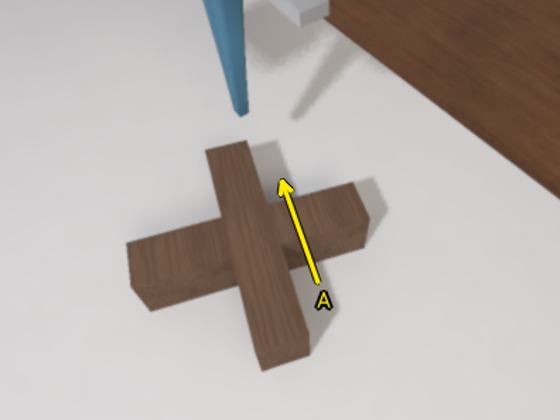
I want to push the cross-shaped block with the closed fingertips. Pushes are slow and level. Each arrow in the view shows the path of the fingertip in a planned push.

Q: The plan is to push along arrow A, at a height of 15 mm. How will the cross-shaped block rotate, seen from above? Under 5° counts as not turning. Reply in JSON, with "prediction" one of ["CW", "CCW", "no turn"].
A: {"prediction": "CCW"}
